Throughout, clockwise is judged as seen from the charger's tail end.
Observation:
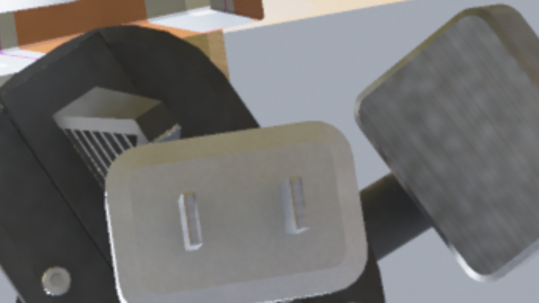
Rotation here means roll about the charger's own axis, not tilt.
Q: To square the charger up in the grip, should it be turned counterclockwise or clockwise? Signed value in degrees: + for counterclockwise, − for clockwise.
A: -26
